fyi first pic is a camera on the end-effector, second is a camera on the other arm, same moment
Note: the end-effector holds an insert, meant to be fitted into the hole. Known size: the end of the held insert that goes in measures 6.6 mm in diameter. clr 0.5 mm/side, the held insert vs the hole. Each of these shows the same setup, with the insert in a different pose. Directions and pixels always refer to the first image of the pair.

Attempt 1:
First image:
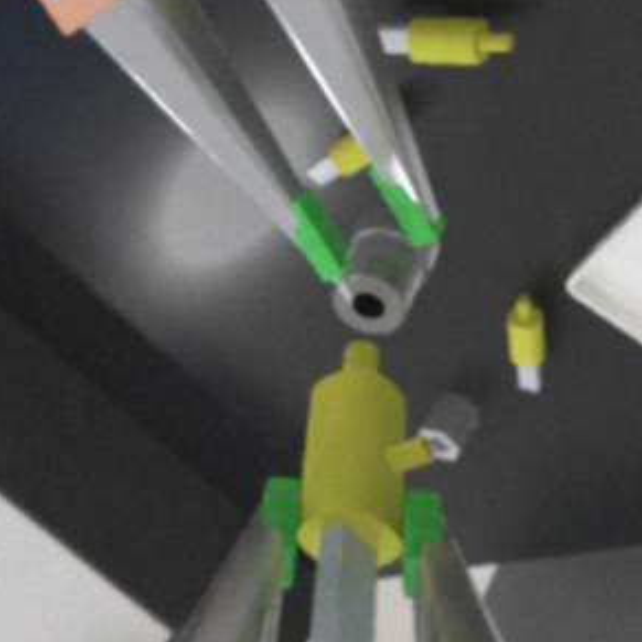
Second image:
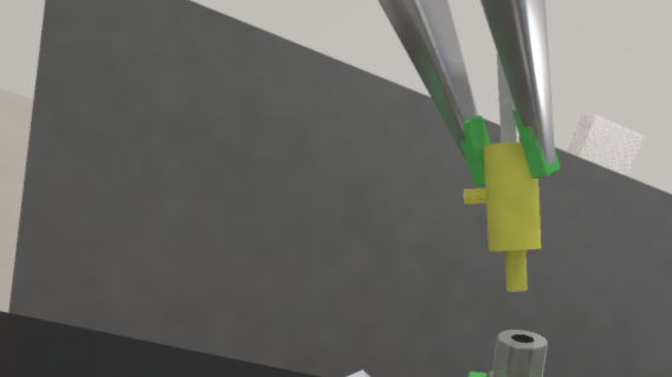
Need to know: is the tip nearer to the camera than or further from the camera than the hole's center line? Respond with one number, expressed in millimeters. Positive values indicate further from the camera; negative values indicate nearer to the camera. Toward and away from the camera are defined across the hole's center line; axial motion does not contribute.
-2.9
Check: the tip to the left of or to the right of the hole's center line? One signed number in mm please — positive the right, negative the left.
2.5
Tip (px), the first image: (362, 351)
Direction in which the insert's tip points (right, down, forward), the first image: [0.06, -0.71, 0.70]

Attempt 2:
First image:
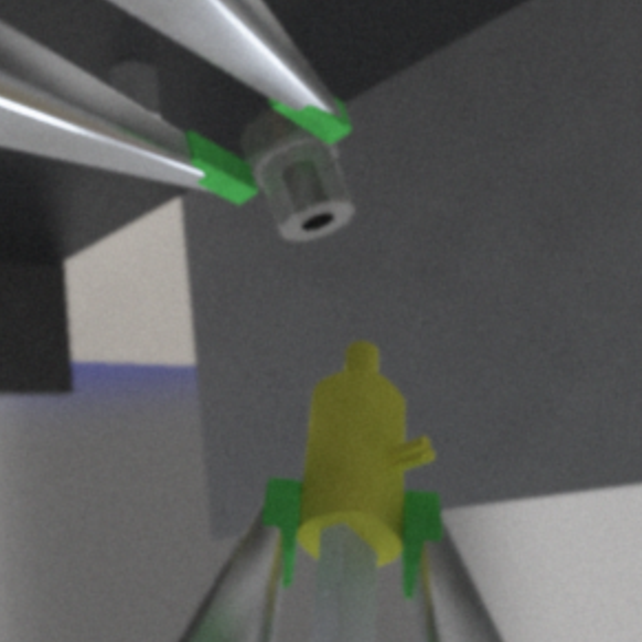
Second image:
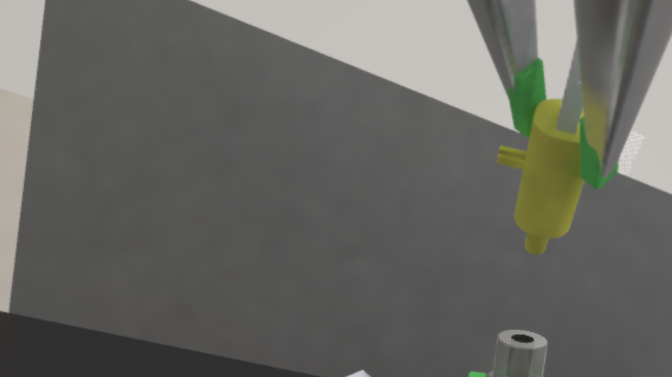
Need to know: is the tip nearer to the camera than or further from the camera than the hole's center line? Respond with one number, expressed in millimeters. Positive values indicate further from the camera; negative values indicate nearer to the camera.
-2.4
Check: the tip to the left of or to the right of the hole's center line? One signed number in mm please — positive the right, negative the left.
-0.9
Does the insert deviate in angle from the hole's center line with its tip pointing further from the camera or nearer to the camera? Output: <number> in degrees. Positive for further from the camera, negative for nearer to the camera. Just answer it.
31
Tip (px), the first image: (362, 351)
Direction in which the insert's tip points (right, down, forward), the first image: [0.06, -0.71, 0.70]

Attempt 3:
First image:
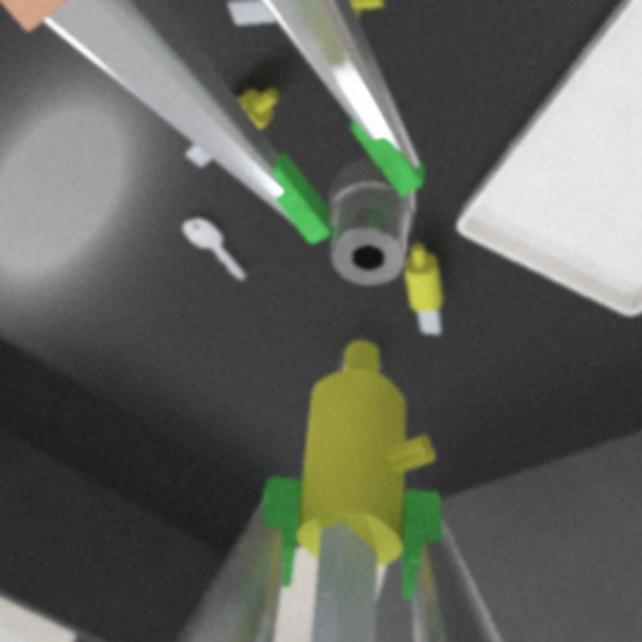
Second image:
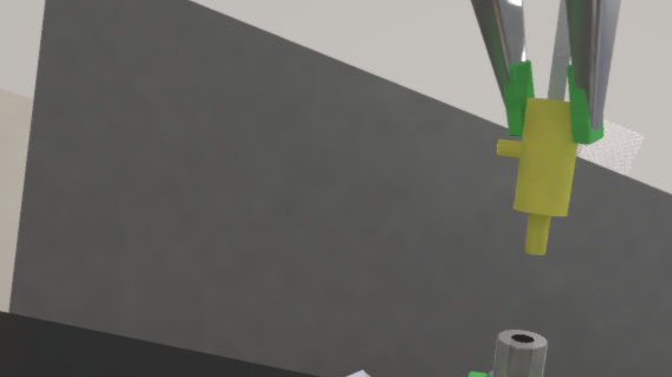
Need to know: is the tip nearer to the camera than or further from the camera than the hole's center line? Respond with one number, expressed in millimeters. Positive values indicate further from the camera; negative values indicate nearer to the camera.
0.0
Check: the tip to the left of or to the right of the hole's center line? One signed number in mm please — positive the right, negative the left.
0.0
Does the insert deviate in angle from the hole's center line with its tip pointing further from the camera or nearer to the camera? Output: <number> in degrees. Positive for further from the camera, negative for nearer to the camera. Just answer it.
0
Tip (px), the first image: (362, 351)
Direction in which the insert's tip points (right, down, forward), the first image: [0.06, -0.71, 0.70]

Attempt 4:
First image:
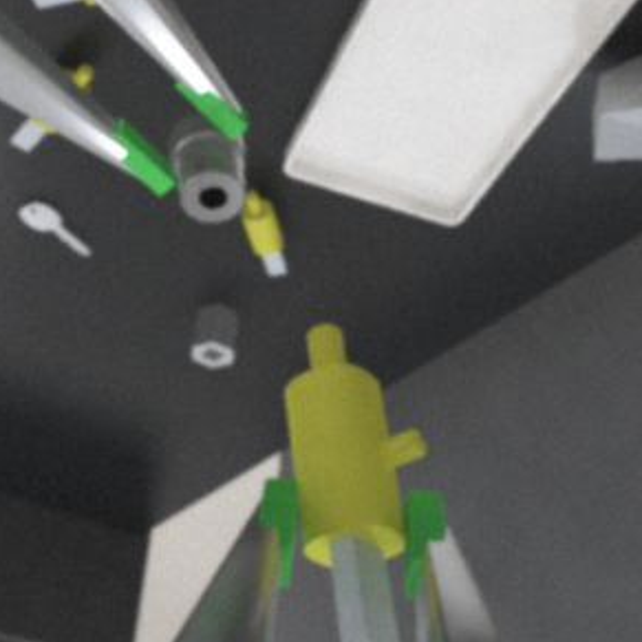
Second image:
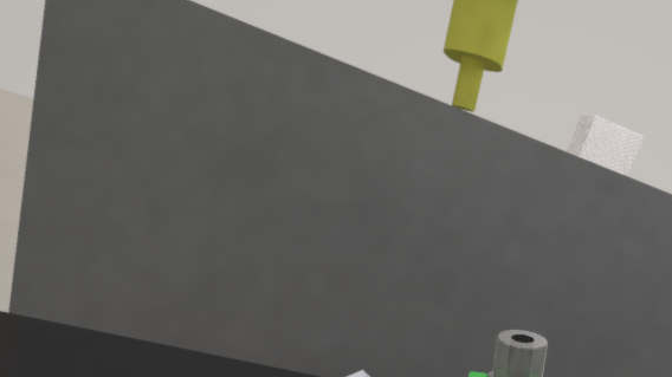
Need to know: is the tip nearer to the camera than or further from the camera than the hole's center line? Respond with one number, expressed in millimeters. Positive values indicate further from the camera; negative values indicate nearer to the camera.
-17.8
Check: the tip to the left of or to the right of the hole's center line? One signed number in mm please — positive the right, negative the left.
18.9
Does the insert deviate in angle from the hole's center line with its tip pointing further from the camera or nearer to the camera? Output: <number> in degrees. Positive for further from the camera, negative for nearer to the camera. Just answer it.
-7
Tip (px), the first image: (324, 334)
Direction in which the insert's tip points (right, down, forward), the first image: [-0.13, -0.82, 0.56]

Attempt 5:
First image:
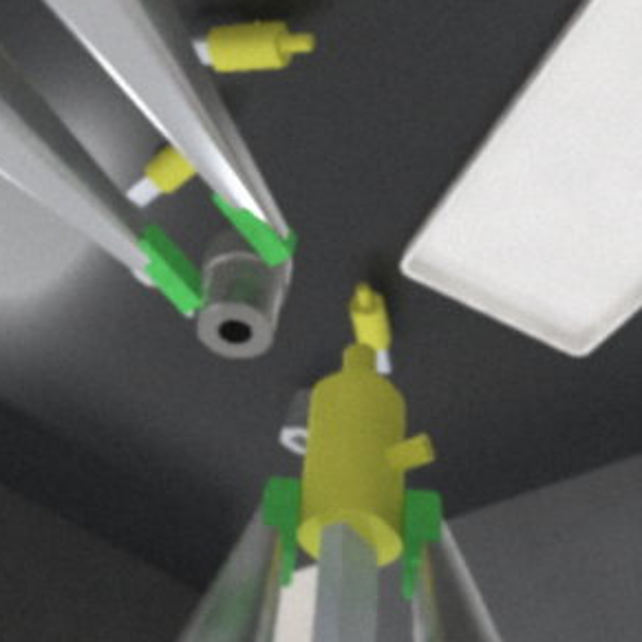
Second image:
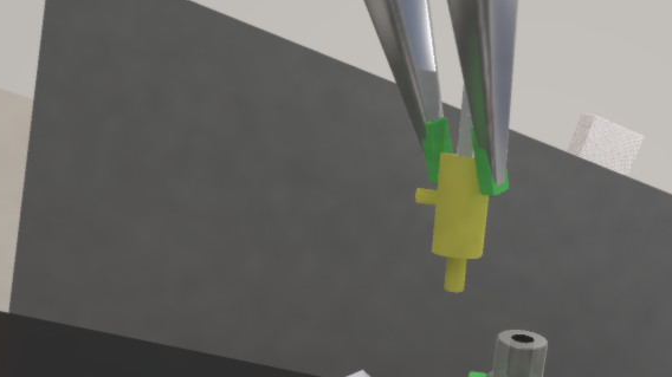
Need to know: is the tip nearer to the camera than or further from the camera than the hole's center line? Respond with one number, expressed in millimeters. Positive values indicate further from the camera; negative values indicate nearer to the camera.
-8.3
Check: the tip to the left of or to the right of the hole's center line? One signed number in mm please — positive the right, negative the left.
26.3
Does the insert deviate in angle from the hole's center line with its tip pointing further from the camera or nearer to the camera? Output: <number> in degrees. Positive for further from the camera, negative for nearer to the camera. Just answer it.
0
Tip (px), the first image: (361, 353)
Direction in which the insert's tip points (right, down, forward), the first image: [0.06, -0.70, 0.71]

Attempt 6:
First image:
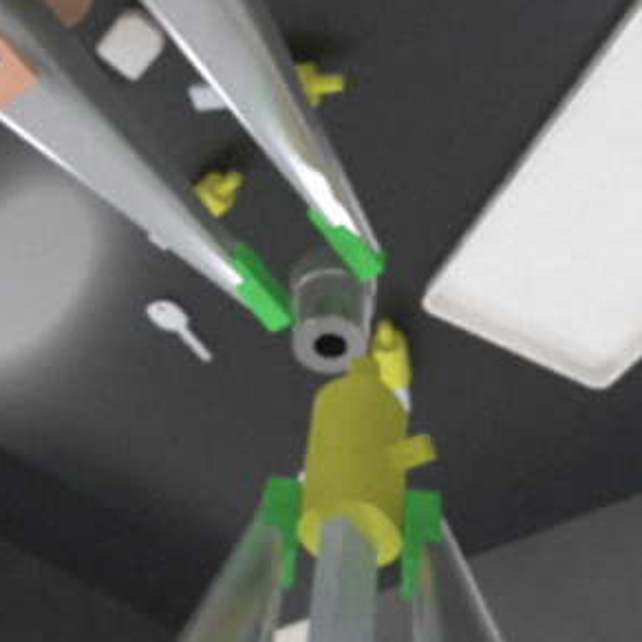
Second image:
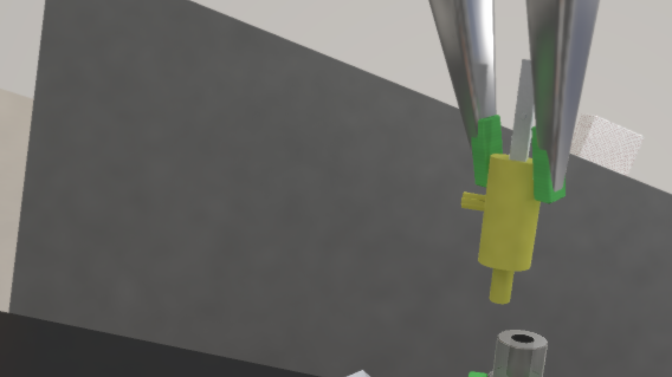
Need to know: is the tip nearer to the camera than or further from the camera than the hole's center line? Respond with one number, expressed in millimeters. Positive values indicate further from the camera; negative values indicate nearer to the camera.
-5.2
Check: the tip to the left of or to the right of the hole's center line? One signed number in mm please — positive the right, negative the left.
7.3
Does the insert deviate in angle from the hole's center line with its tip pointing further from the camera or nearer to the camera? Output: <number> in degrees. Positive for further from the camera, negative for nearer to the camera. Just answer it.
3
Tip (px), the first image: (364, 366)
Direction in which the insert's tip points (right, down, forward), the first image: [0.08, -0.62, 0.78]
